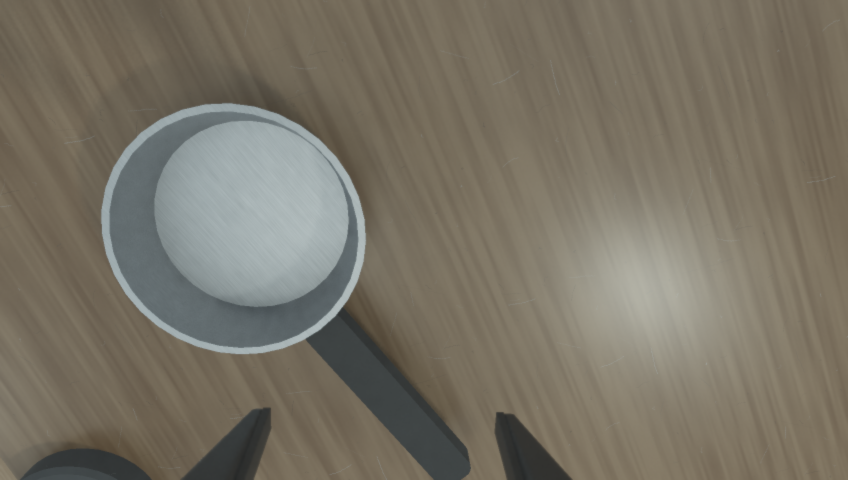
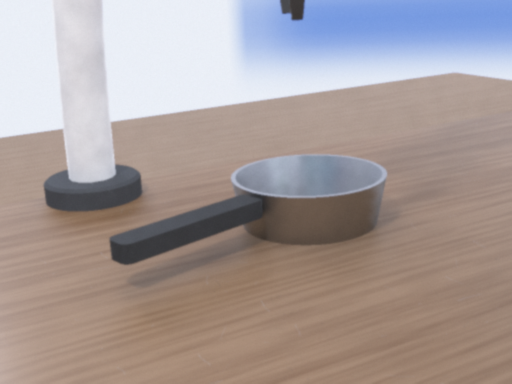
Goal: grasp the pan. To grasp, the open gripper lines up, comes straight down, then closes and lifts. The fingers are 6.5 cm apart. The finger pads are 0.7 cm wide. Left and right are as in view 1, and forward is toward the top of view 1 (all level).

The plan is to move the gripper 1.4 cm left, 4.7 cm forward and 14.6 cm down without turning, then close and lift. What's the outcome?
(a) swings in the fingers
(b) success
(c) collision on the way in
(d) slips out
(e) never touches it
a

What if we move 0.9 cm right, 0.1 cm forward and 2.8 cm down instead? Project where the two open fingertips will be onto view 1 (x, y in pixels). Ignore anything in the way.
(316, 367) and (510, 371)

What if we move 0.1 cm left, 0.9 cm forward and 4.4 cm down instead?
(292, 325) and (474, 330)

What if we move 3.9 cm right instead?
(406, 414) and (625, 418)

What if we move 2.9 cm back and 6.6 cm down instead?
(308, 388) and (467, 391)
